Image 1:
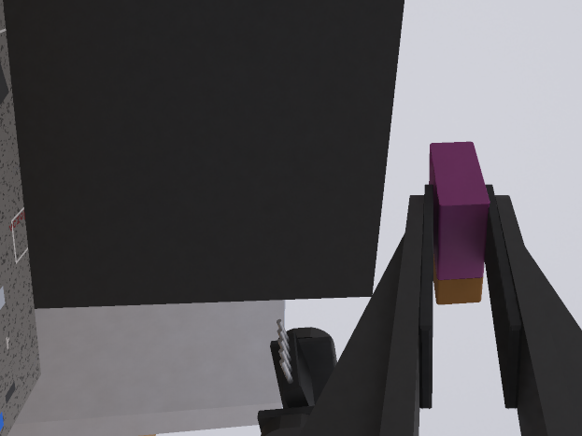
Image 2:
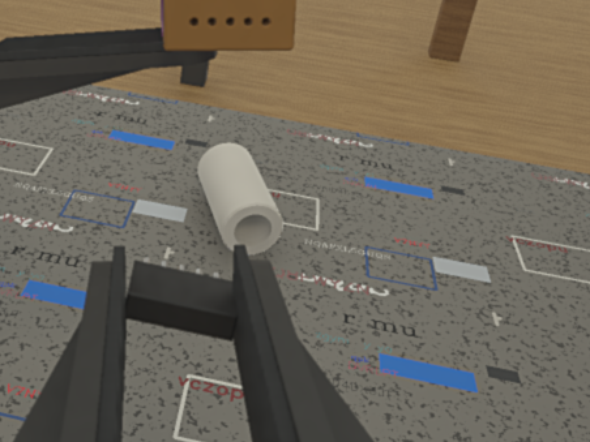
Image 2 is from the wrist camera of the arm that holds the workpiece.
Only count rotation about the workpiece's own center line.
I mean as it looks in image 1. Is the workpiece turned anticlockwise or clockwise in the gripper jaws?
Anticlockwise
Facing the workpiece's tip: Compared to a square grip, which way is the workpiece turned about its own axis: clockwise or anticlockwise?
Anticlockwise
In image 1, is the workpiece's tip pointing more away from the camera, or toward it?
Toward
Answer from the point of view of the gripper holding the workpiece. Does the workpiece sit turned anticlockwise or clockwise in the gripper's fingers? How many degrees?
12.1 deg clockwise
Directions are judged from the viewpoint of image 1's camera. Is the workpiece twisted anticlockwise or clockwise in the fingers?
Anticlockwise
